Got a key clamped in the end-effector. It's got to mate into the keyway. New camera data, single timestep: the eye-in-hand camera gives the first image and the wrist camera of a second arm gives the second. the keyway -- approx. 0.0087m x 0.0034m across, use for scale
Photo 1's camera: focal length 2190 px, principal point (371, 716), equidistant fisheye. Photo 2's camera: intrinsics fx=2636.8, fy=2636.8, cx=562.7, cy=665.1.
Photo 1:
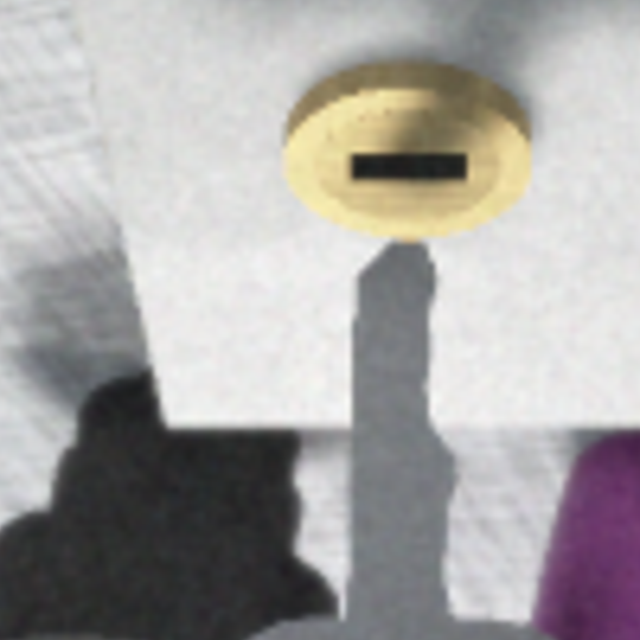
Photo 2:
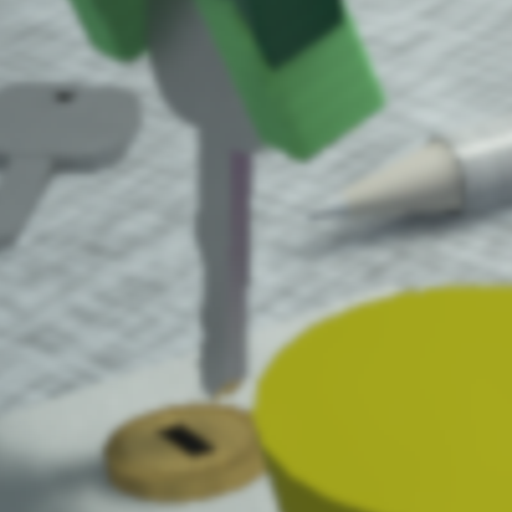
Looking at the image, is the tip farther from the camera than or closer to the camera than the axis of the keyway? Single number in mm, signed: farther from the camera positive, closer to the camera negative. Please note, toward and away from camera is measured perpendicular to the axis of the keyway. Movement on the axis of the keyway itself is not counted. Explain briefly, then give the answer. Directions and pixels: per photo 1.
Photo 1: tip at (409, 248), keyway at (408, 167)
Photo 2: tip at (217, 393), keyway at (186, 440)
Let g be the gap along the axis, d the offset away from photo 1's camera, and s the offset to the right in photo 1
s ≈ 0.2 mm
In photo 1 it looks 6.1 mm out along the axis: 0.79 g + 0.61 d = 6.1
In photo 2 it looks 4.1 mm across the axis (right is positive): 0.92 d - 0.4 s = 4.1
Solving: g = 4.2 mm, d = 4.5 mm
=> 4.5

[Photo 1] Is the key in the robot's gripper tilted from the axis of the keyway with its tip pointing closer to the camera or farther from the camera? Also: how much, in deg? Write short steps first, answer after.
Tip at (409, 248)
20 mm back along its center line: (405, 498)
If it were straight, that would be at (405, 480)
The difference has a component of 21.3 px farther from the camera
At about 6.8 px/mm, that's 21.3 / 6.8 = 3.1 mm
Its back end leans asin(3.1 / 20) = 9° that way, so its tip points closer to the camera
=> 9 degrees closer
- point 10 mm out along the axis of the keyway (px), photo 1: (406, 277)
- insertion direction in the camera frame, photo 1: [0.02, -0.92, 0.39]
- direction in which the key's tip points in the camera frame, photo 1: [0.02, -0.97, 0.24]
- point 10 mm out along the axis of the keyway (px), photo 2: (175, 359)
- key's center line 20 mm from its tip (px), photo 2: (221, 219)
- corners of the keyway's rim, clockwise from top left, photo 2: (154, 431), (181, 422), (219, 450), (192, 460)
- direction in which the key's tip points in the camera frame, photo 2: [-0.08, 0.88, 0.47]
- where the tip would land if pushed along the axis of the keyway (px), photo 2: (222, 428)
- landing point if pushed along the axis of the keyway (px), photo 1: (409, 203)

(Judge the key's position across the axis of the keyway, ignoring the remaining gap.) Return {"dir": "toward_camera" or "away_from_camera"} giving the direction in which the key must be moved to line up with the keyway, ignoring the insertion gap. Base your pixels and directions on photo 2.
{"dir": "toward_camera"}

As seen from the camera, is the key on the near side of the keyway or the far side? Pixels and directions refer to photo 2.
far

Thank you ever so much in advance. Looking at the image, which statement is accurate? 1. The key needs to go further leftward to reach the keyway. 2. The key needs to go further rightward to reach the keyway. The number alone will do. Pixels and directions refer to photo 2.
1

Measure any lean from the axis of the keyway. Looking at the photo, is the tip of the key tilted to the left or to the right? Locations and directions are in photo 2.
To the left.

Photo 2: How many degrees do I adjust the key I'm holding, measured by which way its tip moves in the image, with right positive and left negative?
8°
